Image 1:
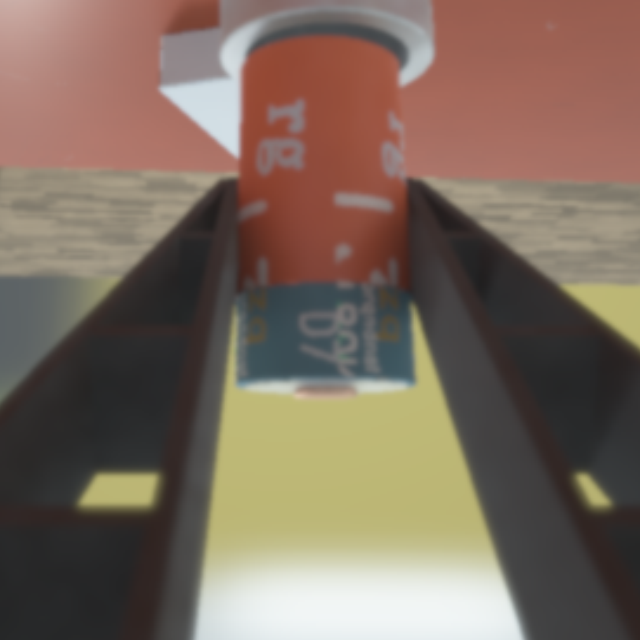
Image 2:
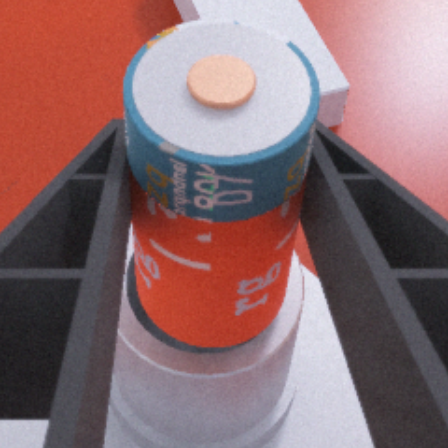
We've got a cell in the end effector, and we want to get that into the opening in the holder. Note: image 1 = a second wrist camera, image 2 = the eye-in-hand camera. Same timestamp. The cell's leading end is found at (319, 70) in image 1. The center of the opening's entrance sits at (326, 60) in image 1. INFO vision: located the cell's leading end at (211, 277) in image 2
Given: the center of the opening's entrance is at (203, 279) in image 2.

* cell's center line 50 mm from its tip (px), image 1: (325, 387)
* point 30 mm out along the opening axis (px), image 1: (330, 238)
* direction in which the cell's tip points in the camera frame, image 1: [0.00, -0.94, 0.35]
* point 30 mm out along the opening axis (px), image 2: (208, 178)
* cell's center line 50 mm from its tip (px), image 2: (221, 84)
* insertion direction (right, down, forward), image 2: [0.00, 0.68, 0.73]
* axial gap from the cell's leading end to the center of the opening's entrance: 2.0 mm
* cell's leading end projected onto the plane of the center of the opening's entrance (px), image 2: (211, 283)
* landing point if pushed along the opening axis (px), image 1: (319, 58)

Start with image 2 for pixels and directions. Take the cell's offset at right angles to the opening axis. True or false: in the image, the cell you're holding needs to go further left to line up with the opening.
True

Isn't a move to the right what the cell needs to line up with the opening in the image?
No

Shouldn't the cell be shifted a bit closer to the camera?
No

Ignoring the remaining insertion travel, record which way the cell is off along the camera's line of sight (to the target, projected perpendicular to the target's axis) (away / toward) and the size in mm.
Toward, 0.7 mm

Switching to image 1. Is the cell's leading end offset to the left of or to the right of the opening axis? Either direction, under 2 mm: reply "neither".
neither

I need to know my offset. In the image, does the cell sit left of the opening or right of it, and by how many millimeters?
Left of it, 1.2 mm
